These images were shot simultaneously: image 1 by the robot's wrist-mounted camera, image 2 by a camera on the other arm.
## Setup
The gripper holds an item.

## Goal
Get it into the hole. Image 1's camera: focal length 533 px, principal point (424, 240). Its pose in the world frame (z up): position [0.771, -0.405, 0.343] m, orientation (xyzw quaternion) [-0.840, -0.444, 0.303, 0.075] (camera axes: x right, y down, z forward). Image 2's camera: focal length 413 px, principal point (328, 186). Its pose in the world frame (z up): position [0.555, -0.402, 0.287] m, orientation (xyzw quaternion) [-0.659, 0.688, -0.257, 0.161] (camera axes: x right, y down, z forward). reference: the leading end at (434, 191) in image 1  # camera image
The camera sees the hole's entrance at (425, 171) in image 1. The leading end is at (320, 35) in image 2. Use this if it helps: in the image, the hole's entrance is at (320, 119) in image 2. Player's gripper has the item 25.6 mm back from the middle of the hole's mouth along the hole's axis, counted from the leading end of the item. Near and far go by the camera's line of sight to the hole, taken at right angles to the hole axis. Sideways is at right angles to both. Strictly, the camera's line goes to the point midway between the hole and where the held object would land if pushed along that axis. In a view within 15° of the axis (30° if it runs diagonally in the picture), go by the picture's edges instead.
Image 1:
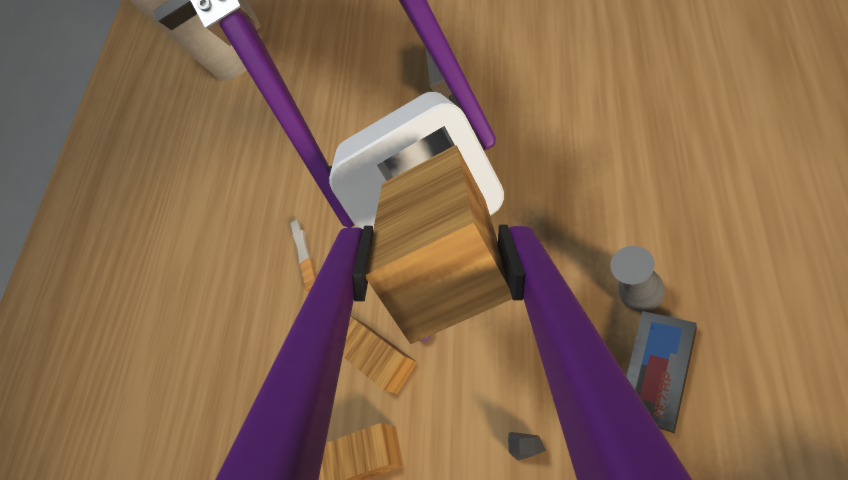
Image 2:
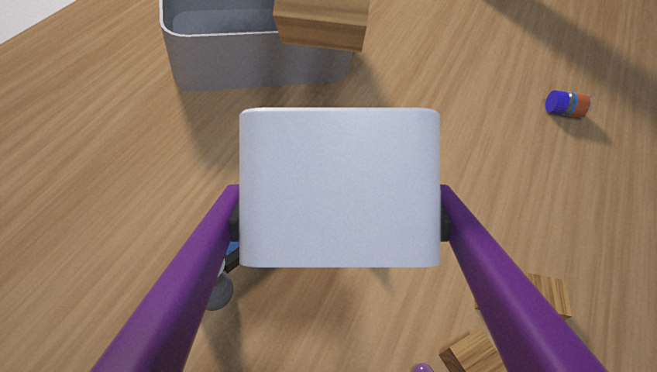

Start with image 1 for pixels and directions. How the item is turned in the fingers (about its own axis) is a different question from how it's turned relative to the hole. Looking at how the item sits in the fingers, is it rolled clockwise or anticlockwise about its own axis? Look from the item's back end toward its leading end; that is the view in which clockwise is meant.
anticlockwise
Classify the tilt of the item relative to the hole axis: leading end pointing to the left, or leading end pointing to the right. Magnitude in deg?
7° right
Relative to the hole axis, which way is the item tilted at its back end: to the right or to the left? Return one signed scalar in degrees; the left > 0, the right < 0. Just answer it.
7
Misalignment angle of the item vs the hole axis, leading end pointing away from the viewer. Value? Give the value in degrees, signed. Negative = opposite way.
-2
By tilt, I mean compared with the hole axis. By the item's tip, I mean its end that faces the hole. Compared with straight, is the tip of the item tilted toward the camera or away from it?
The tip is tilted 2° toward the camera.
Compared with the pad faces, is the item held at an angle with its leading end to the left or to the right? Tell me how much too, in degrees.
0°
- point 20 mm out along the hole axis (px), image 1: (431, 186)
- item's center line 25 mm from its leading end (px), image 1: (436, 223)
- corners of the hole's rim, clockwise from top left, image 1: (376, 164), (444, 125), (472, 178), (407, 215)
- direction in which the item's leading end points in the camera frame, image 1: [0.00, -0.43, 0.90]
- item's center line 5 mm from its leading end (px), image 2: (322, 19)
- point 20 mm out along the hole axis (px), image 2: (320, 53)
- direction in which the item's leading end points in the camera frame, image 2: [-0.12, 0.99, -0.03]
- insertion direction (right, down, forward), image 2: [0.00, 1.00, -0.01]
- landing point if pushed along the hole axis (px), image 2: (320, 119)
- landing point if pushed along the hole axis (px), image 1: (426, 172)
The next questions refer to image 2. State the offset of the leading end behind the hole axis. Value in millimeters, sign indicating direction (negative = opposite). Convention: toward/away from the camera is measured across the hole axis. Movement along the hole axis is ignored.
0.4
